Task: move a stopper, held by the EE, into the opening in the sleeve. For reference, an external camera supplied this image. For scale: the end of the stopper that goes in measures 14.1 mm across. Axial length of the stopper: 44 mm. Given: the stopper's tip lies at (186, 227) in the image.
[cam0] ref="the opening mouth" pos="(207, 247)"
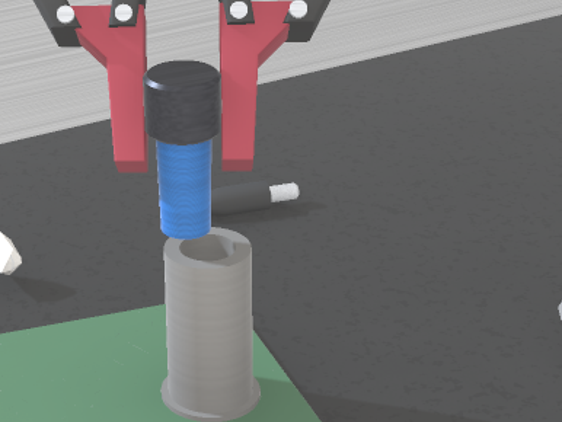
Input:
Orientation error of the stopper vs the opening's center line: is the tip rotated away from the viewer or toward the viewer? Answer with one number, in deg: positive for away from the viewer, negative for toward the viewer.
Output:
0
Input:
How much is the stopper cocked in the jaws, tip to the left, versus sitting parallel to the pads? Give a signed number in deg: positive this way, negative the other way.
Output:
0
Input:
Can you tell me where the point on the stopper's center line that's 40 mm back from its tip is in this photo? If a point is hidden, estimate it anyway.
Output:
(182, 87)
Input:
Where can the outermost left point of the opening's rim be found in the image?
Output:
(179, 247)
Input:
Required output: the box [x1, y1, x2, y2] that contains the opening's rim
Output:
[179, 234, 235, 261]
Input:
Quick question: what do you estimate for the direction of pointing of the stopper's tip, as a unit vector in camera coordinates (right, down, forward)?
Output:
[0.06, 0.93, 0.36]
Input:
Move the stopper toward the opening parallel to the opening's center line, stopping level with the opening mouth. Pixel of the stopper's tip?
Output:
(186, 247)
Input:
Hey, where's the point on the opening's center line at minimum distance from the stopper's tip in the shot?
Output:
(207, 227)
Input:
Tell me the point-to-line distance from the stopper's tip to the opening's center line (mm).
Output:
5 mm
